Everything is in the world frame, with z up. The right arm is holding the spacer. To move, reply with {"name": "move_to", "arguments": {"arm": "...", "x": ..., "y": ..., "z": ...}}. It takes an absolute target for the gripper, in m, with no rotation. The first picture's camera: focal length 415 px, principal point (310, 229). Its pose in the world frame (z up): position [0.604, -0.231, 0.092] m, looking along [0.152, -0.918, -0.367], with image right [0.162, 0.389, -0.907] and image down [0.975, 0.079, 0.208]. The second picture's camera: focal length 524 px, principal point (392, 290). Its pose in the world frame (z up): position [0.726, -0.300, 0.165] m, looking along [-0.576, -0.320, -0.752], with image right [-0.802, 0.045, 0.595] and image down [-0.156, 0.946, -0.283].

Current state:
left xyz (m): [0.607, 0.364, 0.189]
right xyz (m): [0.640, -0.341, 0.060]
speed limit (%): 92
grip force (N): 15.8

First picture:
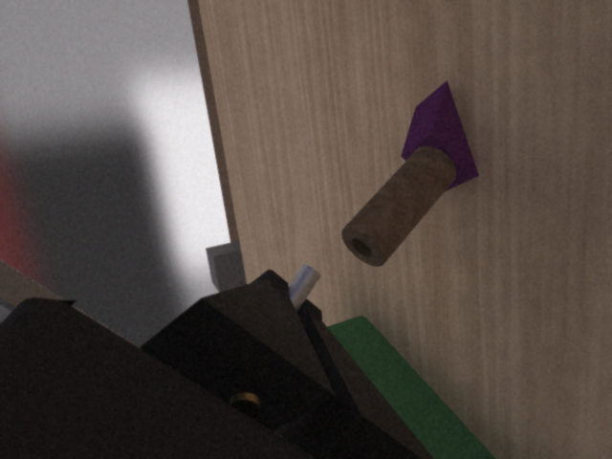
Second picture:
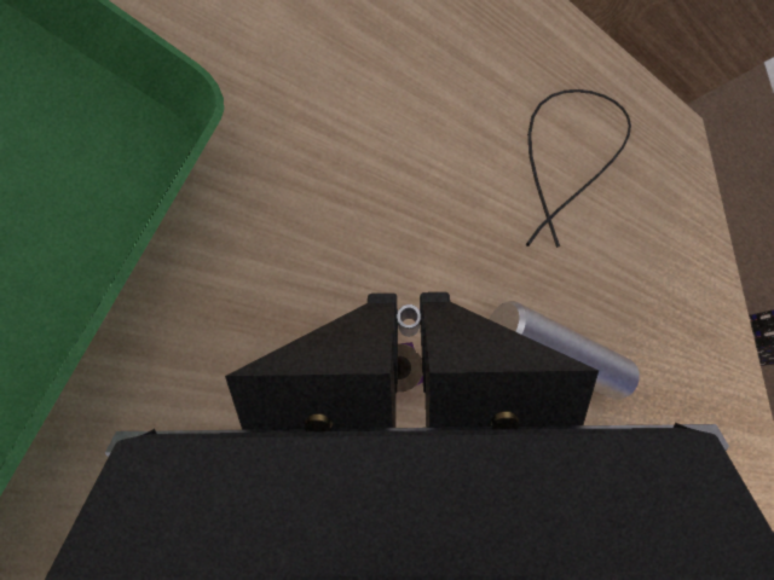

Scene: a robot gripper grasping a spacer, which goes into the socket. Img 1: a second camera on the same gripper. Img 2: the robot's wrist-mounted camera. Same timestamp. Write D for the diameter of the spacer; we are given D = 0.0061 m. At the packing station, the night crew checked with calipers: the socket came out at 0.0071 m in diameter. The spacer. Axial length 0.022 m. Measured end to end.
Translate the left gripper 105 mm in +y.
{"name": "move_to", "arguments": {"arm": "left", "x": 0.607, "y": 0.469, "z": 0.189}}
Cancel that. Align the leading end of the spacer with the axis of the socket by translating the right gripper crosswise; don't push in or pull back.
{"name": "move_to", "arguments": {"arm": "right", "x": 0.640, "y": -0.330, "z": 0.058}}
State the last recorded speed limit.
92%
